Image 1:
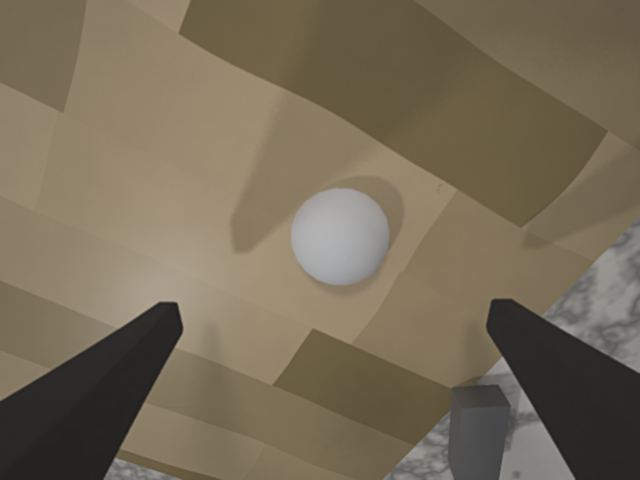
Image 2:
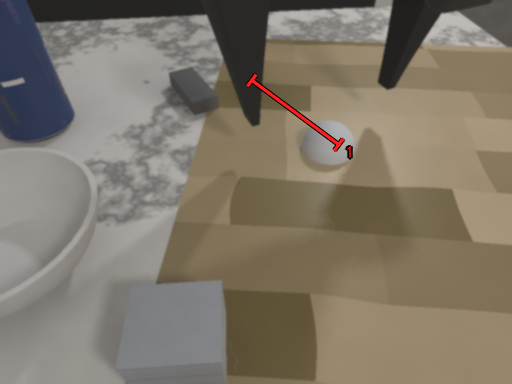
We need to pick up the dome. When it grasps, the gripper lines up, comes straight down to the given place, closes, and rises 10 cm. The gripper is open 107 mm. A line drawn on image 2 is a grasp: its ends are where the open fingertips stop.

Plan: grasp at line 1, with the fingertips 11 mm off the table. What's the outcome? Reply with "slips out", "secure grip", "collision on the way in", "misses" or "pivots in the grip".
collision on the way in
